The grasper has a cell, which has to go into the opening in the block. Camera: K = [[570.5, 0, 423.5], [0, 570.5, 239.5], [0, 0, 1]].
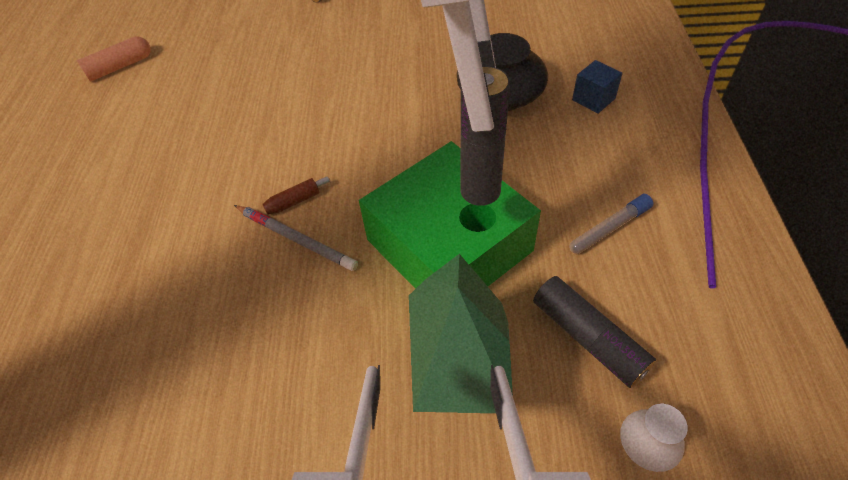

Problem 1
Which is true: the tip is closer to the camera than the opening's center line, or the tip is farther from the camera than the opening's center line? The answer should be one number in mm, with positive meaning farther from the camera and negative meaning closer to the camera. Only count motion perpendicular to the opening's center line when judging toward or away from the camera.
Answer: -10.2
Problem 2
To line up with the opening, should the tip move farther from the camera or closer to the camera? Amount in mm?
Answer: Farther, 10.2 mm
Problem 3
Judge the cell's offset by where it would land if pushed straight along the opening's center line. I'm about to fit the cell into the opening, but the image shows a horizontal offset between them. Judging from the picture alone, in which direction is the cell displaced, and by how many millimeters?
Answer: Right, 1.0 mm.
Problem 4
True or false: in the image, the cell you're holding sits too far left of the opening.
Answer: False
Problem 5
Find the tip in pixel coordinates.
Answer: [480, 190]
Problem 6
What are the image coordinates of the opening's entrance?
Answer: [477, 217]
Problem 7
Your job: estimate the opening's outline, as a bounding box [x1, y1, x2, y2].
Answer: [459, 203, 496, 231]
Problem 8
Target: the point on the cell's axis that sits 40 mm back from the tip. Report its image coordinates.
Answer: [483, 133]
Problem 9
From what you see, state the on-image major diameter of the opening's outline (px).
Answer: 37 px
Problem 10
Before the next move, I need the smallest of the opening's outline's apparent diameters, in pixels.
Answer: 29 px
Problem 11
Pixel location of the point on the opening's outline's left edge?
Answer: [459, 216]
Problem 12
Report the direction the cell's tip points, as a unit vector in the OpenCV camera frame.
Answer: [0.05, 0.59, 0.80]
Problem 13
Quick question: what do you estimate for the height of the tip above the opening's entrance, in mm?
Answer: 34.8 mm
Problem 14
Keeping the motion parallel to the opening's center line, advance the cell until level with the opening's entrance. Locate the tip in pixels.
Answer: [478, 231]
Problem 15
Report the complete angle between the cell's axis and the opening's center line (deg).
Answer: 0 degrees
